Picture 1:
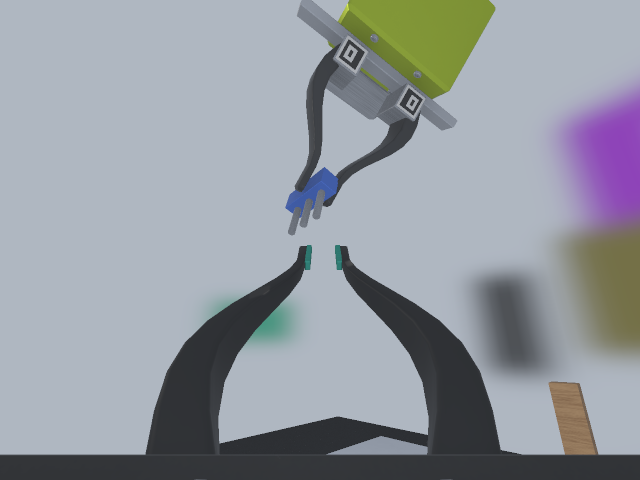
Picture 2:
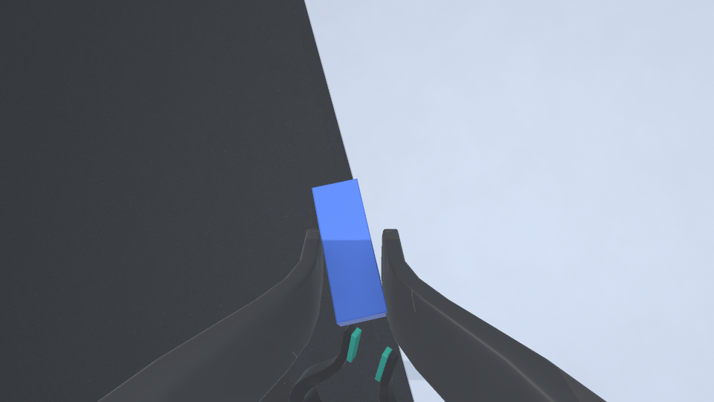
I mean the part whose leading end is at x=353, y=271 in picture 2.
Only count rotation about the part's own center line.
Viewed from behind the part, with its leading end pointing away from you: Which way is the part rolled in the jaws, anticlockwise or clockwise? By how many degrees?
anticlockwise, 12°
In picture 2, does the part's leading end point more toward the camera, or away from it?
away
